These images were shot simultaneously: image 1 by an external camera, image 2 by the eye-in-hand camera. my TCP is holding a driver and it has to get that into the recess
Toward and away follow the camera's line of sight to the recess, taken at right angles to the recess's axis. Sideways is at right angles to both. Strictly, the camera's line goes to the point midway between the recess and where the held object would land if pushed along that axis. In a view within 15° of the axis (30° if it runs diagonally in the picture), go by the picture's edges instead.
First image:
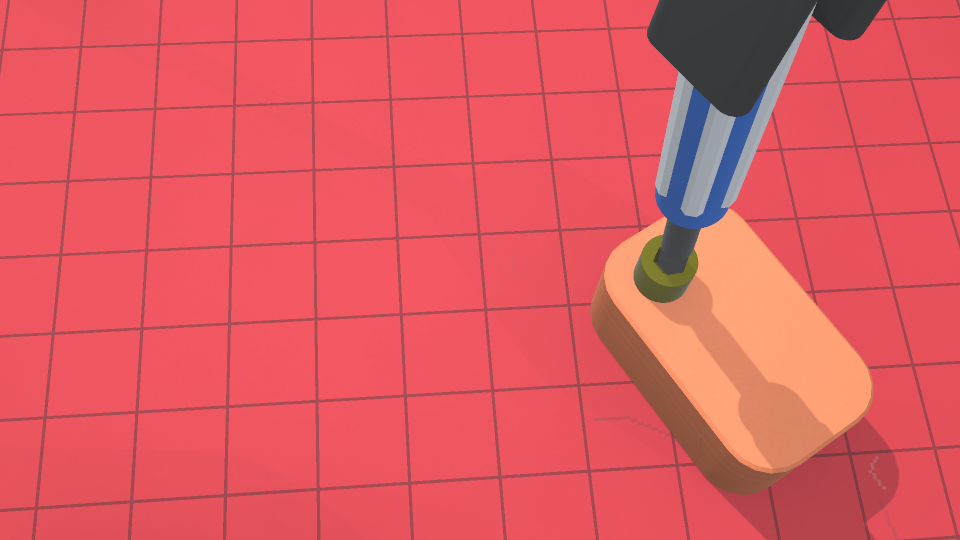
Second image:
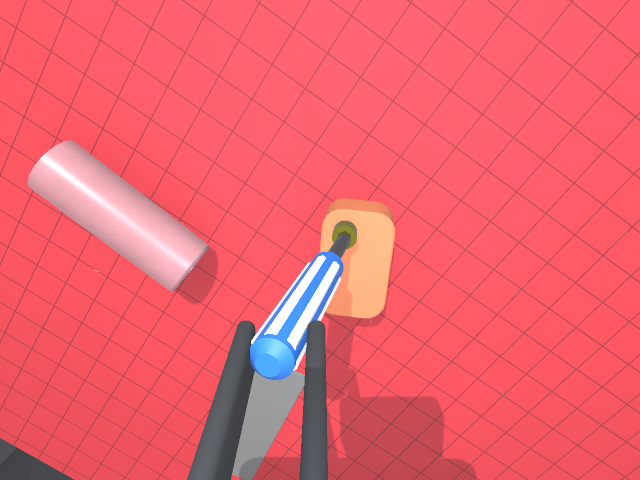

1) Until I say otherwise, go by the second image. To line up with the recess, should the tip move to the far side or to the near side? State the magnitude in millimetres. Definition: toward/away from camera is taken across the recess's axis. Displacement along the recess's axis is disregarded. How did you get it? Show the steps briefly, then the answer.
The second image: tip at [344, 239], recess at [344, 237]
The first image: tip at [672, 261], recess at [669, 260]
Let g be the gap along the axis, d the offset away from the second image's camera, and s the offset to the right in the second image
s ≈ 0.0 mm
In the second image it looks 0.8 mm out along the axis: 0.33 g + 0.94 d = 0.8
In the first image it looks 0.0 mm out along the axis: 0.47 g - 0.44 d + 0.77 s = 0.0
Solving: g = 0.6 mm, d = 0.6 mm
So: near side, 0.6 mm
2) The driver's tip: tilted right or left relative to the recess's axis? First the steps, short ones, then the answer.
Tip at [344, 239]
50 mm back along its center line: [318, 281]
If it were straight, that would be at [337, 283]
The difference has a component of 19.1 px left
At about 2.65 px/mm, that's 19.1 / 2.65 = 7.2 mm
Its rear end leans asin(7.2 / 50) = 8° that way, so its tip points right
So: right
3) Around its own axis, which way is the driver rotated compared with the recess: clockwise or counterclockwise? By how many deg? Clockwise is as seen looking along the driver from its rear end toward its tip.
counterclockwise, 5 deg
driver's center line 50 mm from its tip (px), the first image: [704, 156]
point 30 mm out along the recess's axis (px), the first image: [705, 191]
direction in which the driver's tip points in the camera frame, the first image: [0.07, 0.33, 0.94]
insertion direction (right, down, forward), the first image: [-0.05, 0.41, 0.91]
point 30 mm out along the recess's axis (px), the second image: [340, 261]
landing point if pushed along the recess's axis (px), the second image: [344, 239]
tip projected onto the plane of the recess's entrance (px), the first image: [671, 262]
